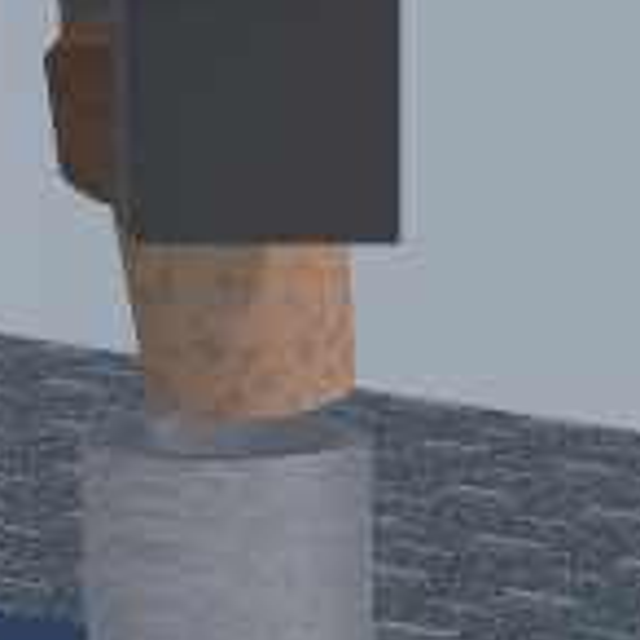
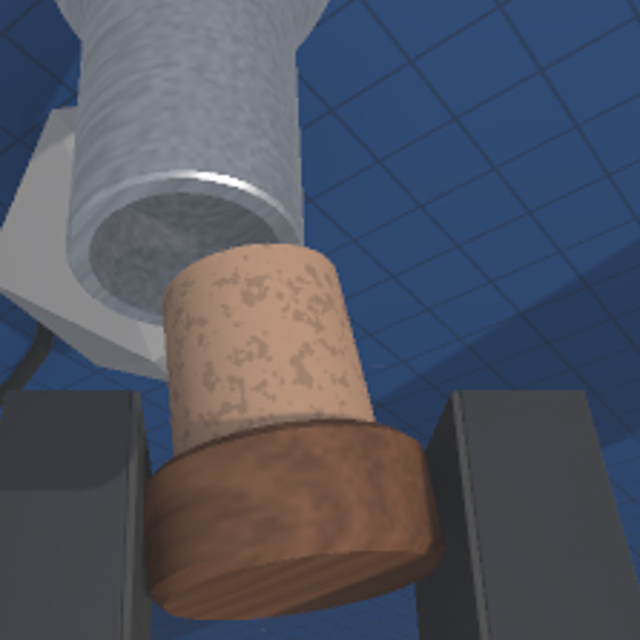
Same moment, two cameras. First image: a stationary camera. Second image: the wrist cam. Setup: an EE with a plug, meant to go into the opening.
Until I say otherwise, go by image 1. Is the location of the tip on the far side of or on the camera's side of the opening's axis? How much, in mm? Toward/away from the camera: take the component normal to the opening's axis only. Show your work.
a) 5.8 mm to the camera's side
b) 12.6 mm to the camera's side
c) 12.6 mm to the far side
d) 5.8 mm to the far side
Image 1: tip at (252, 386), opening at (225, 434)
Image 2: tip at (249, 294), opening at (185, 261)
Let g be the gap along the axis, d the offset away from image 1's camera, and s the offset to the right in image 1
s ≈ 2.2 mm
In image 1 it looks 3.8 mm out along the axis: 0.98 g + 0.18 d = 3.8
In image 2 it looks 6.0 mm across the axis (right is positive): -1.0 d + 0.1 s = 6.0
Solving: g = 4.9 mm, d = -5.8 mm
=> a

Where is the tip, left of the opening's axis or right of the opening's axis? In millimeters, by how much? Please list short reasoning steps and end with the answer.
Tip at (252, 386), opening at (225, 434)
Gap along the axis ≈ 4.9 mm
Pushed straight in, it lands at (254, 447)
Its miss has a component of 28.0 px right
Scale that way ≈ 12.72 px/mm
Offset = 28.0 / 12.72 = 2.2 mm
=> 2.2 mm right

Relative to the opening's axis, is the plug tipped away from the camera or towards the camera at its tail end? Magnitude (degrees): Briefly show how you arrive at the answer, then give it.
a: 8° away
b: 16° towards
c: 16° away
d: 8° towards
If it were straight, the plug would be seen about 80° from end-on
It's seen about 72° from end-on
Its tail end leans 80 - 72 = 8° towards the camera, so its tip points away from the camera
=> d

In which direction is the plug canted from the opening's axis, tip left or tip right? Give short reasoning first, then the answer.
Tip at (252, 386)
10 mm back along its center line: (236, 264)
If it were straight, that would be at (248, 259)
The difference has a component of 12.3 px left
At about 12.99 px/mm, that's 12.3 / 12.99 = 0.9 mm
Its tail end leans asin(0.9 / 10) = 5° that way, so its tip points right
=> right
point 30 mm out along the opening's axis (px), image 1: (214, 55)
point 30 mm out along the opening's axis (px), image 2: (180, 552)
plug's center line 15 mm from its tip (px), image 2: (274, 444)
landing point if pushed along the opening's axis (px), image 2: (249, 252)
